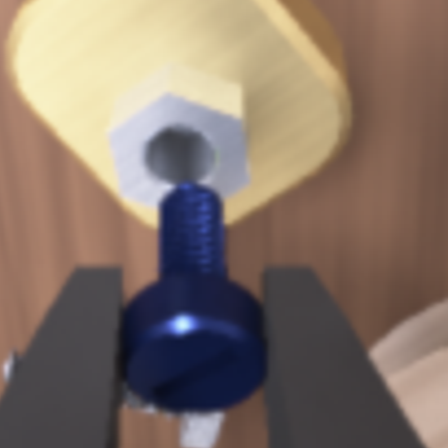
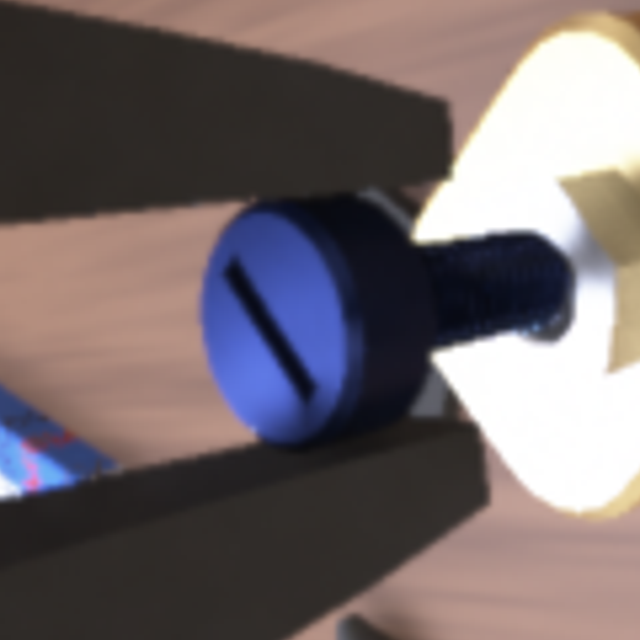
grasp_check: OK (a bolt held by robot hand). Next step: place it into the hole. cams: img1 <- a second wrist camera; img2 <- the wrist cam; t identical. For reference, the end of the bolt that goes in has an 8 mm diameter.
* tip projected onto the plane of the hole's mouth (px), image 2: (567, 267)
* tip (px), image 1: (191, 206)
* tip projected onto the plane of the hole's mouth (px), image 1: (193, 186)
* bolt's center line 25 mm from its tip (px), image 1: (194, 360)
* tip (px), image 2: (530, 277)
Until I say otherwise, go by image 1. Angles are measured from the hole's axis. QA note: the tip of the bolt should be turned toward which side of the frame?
Right
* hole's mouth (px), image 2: (534, 289)
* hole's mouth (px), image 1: (179, 158)
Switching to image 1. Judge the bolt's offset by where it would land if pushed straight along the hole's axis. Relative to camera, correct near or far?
Near
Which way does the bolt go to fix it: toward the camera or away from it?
Toward the camera, 3.9 mm.
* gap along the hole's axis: 4.3 mm
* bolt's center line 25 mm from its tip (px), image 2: (292, 324)
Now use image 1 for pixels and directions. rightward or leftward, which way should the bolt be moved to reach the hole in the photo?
leftward
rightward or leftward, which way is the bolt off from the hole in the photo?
rightward
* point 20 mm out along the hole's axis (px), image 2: (345, 344)
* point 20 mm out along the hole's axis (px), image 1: (168, 255)
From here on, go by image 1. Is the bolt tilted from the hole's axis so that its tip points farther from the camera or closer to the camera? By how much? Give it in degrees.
closer, 6°
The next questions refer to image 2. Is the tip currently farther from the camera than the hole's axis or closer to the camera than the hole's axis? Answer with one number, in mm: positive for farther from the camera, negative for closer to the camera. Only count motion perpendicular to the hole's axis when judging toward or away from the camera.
-4.2
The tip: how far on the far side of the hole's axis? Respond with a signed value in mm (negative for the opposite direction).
-4.2
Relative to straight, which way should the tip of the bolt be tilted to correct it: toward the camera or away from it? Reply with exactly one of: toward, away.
toward
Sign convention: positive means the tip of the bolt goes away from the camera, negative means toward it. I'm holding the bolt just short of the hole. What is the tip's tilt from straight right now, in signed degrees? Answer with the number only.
7
